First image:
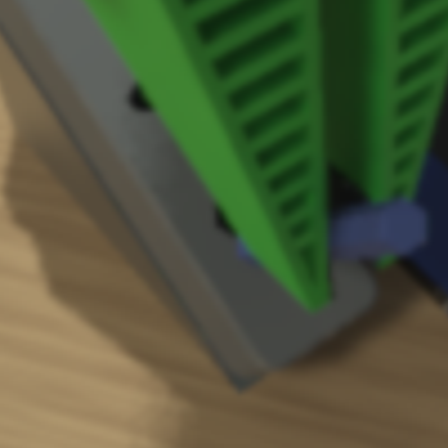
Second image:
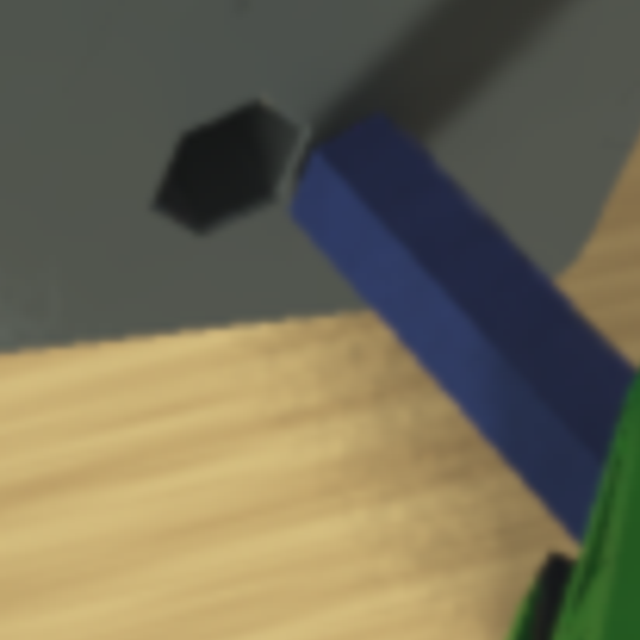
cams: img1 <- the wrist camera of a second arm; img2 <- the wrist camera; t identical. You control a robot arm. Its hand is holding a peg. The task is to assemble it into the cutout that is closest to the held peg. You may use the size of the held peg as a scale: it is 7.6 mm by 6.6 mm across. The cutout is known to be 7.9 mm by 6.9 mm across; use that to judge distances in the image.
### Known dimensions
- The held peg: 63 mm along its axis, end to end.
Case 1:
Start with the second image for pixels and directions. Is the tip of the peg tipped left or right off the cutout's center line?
Left
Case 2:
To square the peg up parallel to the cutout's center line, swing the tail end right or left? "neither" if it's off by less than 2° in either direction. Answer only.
Left
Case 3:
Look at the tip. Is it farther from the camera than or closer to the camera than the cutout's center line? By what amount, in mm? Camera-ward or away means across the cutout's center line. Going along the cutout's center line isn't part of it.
Farther, 4.8 mm
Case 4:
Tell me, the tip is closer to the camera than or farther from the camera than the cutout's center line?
Farther
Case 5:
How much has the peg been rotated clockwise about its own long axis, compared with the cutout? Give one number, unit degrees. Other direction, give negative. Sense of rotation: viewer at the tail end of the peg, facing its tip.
1
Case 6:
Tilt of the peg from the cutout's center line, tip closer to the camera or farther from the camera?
Closer
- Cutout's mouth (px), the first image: [234, 215]
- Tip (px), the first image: [255, 245]
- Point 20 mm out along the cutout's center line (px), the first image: [262, 193]
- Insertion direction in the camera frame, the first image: [-0.36, 0.14, 0.92]
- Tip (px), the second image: [348, 169]
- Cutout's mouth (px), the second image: [232, 167]
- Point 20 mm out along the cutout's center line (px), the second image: [426, 462]
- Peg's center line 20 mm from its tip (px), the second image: [594, 438]
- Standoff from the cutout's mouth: 0.6 mm
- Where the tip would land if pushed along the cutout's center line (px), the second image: [343, 162]
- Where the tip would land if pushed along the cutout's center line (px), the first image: [254, 246]
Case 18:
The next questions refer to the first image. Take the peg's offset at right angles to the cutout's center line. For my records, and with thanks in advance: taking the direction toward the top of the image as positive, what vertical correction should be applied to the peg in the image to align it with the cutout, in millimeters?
+5.4 mm
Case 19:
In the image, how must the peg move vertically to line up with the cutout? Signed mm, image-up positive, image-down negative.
+5.4 mm
